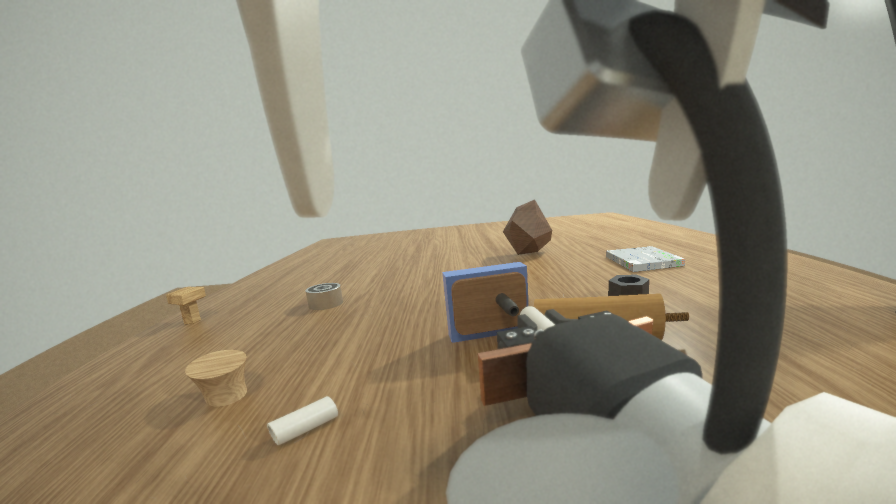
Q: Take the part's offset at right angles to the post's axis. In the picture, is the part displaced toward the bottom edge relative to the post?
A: No

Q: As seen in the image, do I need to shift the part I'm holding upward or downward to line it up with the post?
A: downward

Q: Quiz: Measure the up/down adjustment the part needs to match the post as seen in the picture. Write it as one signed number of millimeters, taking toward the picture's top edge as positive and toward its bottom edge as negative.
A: -1.5 mm

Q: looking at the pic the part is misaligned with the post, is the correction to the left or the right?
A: to the left

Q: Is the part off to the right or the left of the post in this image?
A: The right

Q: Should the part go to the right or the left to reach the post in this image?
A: The left
